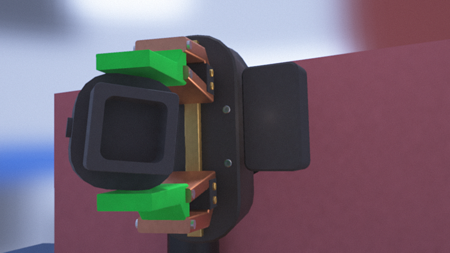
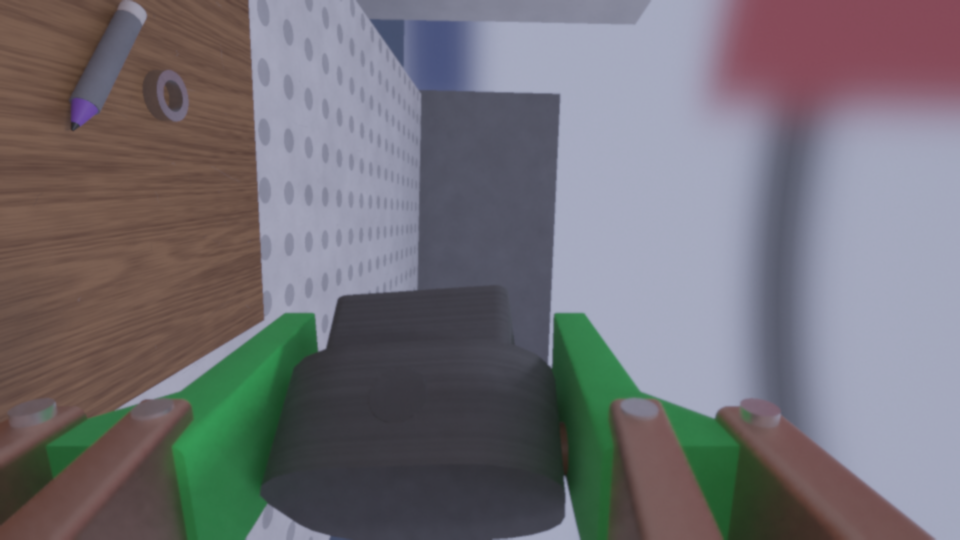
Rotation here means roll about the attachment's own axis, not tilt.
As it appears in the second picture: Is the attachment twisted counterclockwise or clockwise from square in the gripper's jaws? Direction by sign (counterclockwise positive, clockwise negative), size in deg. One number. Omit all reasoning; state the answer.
6

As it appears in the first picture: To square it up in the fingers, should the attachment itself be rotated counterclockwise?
yes

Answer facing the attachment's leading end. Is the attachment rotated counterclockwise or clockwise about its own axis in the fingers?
clockwise
